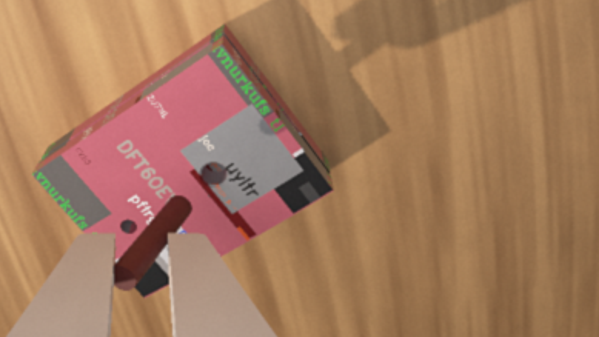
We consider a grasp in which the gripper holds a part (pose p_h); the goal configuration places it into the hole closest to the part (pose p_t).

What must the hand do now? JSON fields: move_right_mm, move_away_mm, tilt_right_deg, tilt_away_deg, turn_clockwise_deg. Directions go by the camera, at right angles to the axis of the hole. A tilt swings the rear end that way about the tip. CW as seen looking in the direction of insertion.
{"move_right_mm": 6.2, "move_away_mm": 2.1, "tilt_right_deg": 16, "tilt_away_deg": -1, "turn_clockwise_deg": 0}
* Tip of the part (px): [180, 206]
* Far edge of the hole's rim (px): [212, 185]
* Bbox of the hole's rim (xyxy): [201, 163, 227, 186]
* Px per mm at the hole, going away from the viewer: 3.8
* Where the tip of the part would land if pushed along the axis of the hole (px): [188, 162]
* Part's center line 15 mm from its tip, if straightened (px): [171, 247]
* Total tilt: 16 deg
